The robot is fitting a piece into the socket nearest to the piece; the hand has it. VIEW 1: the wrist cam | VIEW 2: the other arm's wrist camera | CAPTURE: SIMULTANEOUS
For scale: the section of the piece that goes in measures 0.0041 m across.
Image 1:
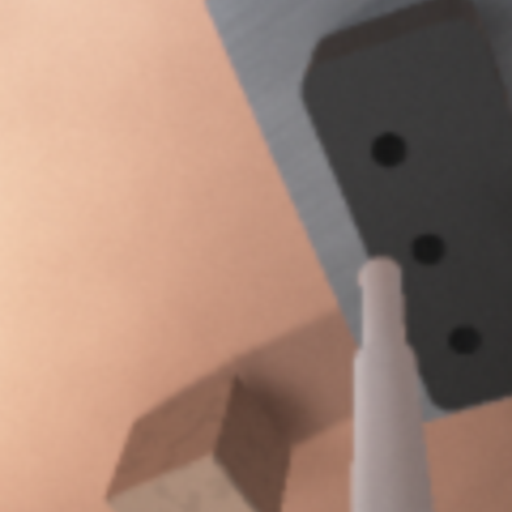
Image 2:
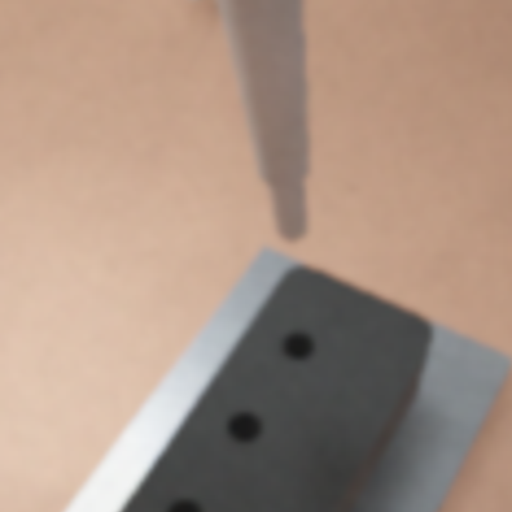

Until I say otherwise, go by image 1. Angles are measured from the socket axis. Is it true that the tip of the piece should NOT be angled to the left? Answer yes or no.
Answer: yes
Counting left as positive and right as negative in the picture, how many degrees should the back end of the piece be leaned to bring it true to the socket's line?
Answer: 4.8°
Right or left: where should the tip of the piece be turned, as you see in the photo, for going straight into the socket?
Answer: right
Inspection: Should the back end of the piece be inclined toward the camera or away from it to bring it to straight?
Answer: The back end should be inclined 11.2° toward the camera.
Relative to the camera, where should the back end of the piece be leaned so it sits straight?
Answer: Toward the camera
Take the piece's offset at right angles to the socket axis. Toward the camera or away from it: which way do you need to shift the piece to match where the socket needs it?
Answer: Toward
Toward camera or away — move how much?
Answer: 3 mm toward the camera.
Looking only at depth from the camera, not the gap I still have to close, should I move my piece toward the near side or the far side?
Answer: Toward the near side.
